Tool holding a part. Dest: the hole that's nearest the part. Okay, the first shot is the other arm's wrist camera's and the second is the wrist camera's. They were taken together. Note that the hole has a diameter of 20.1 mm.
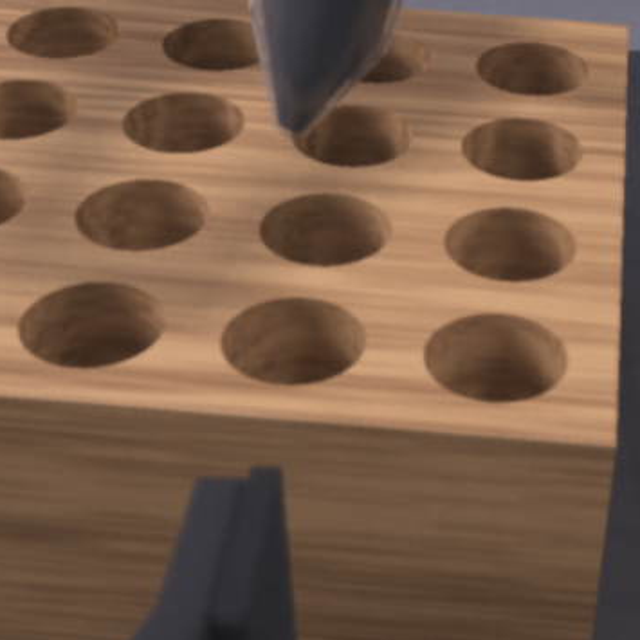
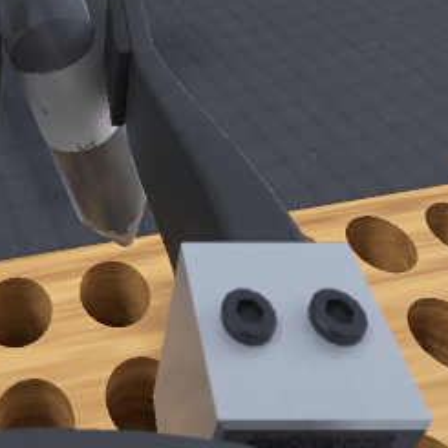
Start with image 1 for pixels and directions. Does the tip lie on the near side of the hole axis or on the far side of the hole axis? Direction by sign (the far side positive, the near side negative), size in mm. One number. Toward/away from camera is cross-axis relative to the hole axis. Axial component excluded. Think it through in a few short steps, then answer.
Image 1: tip at (290, 128), hole at (293, 340)
Image 2: tip at (125, 239), hole at (114, 292)
Let g be the gap along the axis, d the offset away from image 1's camera, and s the offset to the right in image 1
s ≈ 1.2 mm
In image 1 it looks 26.7 mm out along the axis: 0.8 g + 0.6 d = 26.7
In image 2 it looks 12.3 mm out along the axis: 0.53 g - 0.71 d - 0.46 s = 12.3
Solving: g = 30.1 mm, d = 4.4 mm
So: 4.4
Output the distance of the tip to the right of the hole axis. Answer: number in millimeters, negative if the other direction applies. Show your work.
Tip at (290, 128), hole at (293, 340)
Gap along the axis ≈ 30.0 mm
Pushed straight in, it lands at (301, 320)
Its miss has a component of 8.6 px right
Scale that way ≈ 7.23 px/mm
Offset = 8.6 / 7.23 = 1.2 mm
So: 1.2
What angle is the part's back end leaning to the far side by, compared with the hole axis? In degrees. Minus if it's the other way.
-7
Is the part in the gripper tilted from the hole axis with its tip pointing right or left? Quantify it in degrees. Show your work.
Tip at (290, 128)
10 mm back along its center line: (309, 61)
If it were straight, that would be at (286, 54)
The difference has a component of 22.2 px right
At about 8.23 px/mm, that's 22.2 / 8.23 = 2.7 mm
Its back end leans asin(2.7 / 10) = 16° that way, so its tip points left
So: Left, 16°
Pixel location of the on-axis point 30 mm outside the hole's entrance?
(282, 146)
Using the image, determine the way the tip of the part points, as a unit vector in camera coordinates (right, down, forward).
[-0.32, 0.63, 0.70]
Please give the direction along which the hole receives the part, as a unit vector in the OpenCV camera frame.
[-0.04, 0.73, 0.69]
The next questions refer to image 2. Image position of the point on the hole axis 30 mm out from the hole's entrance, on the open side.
(121, 223)
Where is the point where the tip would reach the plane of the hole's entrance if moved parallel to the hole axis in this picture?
(118, 308)
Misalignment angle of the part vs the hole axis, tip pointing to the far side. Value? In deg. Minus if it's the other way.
3
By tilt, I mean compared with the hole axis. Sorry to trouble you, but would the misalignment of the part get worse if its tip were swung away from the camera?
Yes
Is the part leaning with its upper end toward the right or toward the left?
Its upper end is leaning toward the left.
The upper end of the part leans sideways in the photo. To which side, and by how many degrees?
Left, 17°
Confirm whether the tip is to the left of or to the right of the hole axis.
Right
